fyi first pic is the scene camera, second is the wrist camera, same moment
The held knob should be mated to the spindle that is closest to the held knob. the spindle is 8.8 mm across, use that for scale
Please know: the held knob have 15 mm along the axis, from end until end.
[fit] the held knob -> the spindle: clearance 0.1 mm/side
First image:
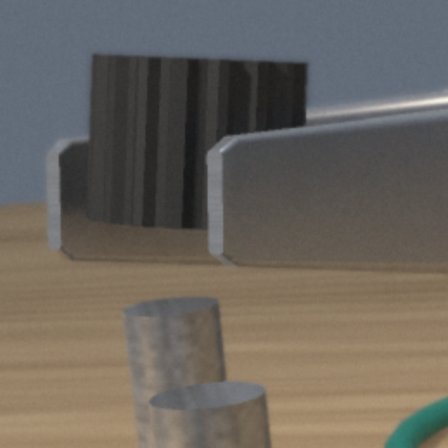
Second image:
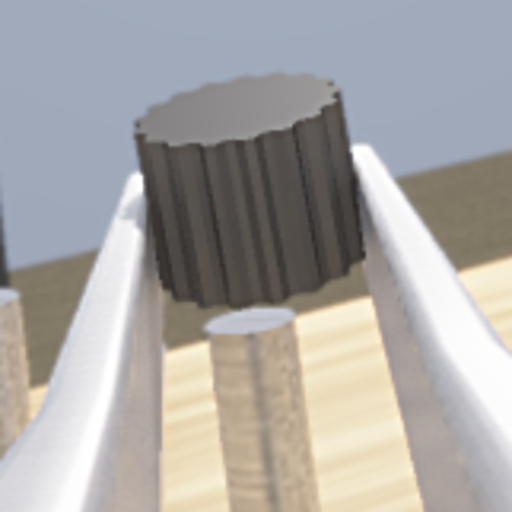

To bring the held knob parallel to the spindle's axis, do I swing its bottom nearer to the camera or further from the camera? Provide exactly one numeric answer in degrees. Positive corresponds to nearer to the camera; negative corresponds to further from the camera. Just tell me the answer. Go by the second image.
+9
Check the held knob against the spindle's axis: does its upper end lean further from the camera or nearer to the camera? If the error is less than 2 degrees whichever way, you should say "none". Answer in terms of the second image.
nearer
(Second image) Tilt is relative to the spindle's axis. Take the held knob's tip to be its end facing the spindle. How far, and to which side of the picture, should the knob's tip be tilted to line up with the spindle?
3° to the left
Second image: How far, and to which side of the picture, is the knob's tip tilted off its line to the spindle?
3° to the right
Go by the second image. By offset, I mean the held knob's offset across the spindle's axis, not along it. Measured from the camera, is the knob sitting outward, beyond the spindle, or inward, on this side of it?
Inward
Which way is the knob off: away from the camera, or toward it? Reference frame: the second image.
toward
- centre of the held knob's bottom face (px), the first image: (193, 222)
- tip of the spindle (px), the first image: (170, 306)
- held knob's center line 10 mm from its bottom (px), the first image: (198, 113)
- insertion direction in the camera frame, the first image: [0.10, 0.98, 0.20]
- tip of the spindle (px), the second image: (250, 320)
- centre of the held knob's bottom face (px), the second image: (264, 262)
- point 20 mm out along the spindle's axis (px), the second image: (223, 111)
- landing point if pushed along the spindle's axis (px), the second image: (273, 334)
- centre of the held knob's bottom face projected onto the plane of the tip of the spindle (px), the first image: (201, 291)
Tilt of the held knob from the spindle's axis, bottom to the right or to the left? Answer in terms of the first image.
left
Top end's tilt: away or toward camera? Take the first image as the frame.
away
